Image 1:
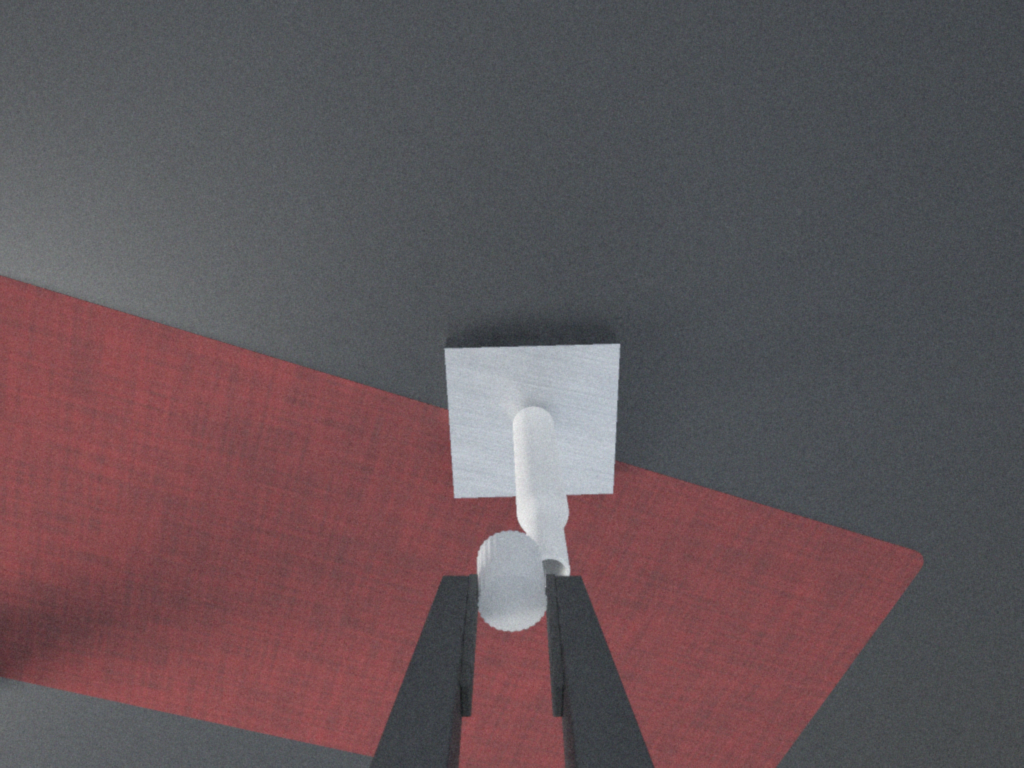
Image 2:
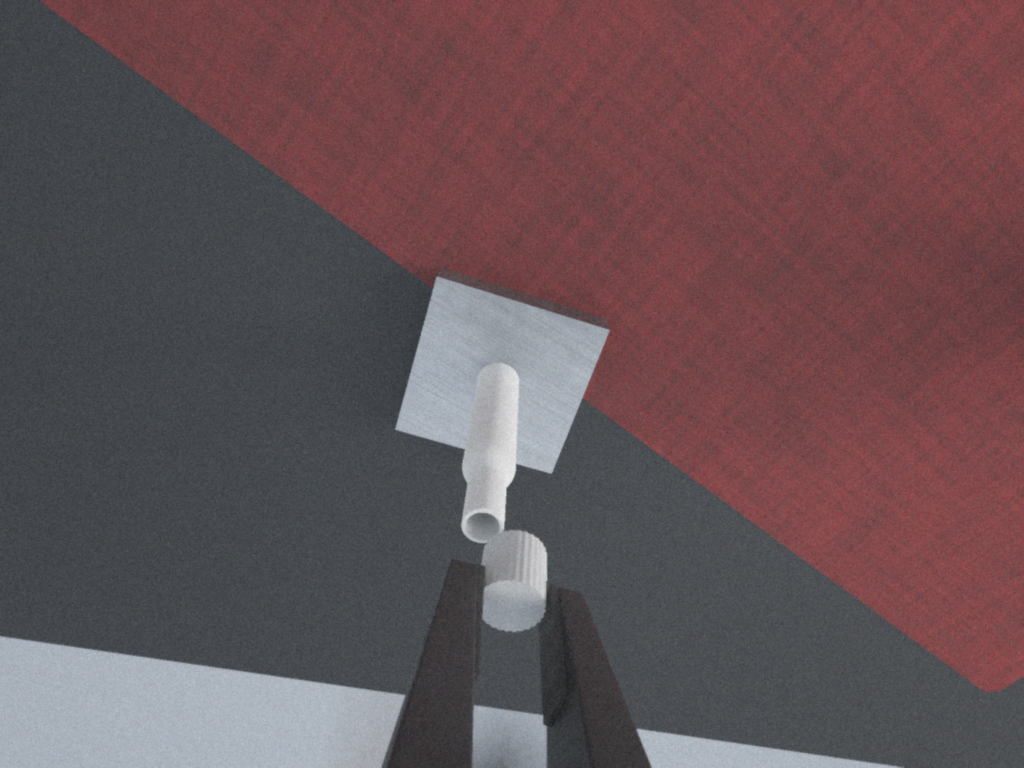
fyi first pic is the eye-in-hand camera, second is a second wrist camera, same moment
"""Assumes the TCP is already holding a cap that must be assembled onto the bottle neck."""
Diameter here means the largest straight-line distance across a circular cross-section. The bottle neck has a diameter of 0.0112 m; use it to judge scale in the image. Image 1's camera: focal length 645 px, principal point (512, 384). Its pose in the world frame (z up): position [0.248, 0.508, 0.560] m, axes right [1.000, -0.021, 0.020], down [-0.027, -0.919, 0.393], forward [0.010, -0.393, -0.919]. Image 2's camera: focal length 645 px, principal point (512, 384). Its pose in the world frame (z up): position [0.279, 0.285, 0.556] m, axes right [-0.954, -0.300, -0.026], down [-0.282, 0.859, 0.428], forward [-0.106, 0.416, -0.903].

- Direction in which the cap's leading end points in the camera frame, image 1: [-0.05, -0.36, 0.93]

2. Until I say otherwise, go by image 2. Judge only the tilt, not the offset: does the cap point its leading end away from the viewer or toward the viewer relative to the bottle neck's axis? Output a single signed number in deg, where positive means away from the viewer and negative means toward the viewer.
-1.3
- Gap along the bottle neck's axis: 0 mm

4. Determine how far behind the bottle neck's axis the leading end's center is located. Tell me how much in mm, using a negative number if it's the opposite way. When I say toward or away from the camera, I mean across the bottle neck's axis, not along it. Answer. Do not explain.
8
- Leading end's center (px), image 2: (515, 555)
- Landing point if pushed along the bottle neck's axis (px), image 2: (515, 553)
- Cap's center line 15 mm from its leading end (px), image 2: (511, 596)
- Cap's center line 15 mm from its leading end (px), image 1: (512, 594)
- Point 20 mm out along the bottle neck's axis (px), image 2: (476, 579)
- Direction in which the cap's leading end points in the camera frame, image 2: [0.06, -0.45, 0.89]
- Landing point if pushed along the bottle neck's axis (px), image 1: (509, 556)
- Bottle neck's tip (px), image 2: (482, 526)
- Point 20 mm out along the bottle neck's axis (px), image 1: (555, 626)

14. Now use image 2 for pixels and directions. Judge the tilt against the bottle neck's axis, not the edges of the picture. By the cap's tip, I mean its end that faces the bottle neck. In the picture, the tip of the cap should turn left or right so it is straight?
left

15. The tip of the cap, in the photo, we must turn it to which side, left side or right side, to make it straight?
left
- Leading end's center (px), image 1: (509, 557)
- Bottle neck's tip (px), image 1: (549, 572)

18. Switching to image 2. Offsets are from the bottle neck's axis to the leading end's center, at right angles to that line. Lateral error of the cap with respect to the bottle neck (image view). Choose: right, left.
Right

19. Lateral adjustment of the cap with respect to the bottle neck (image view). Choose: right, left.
Left
